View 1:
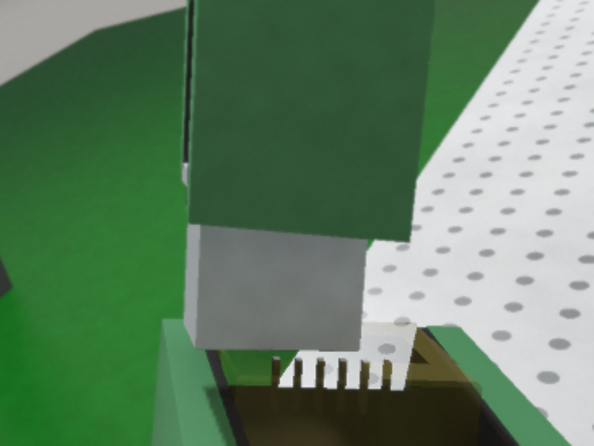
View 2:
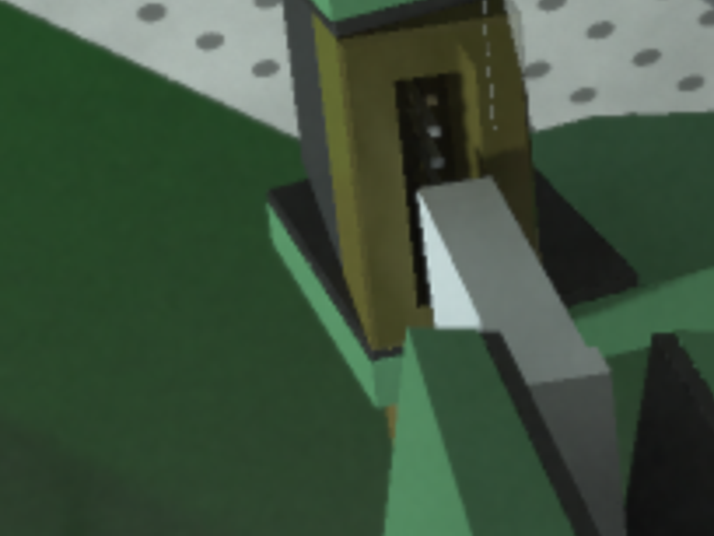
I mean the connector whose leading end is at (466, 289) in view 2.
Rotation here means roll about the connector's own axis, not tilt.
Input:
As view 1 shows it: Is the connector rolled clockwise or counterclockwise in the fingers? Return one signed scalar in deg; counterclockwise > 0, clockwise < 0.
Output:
11.7
